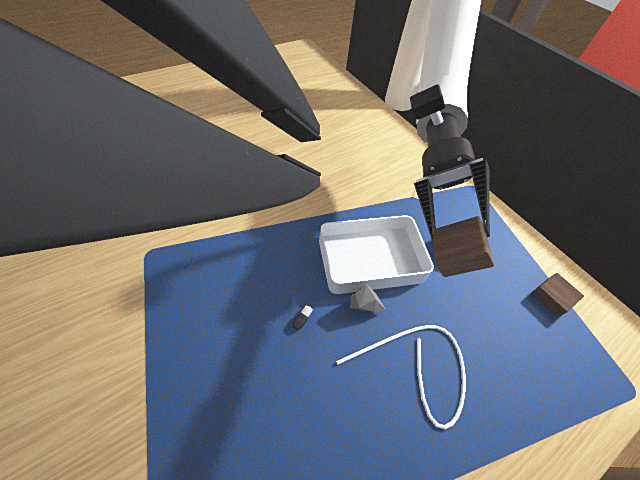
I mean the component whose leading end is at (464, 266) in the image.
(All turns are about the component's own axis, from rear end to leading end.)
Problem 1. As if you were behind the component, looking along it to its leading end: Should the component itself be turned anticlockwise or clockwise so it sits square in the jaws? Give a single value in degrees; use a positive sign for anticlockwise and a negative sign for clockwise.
4
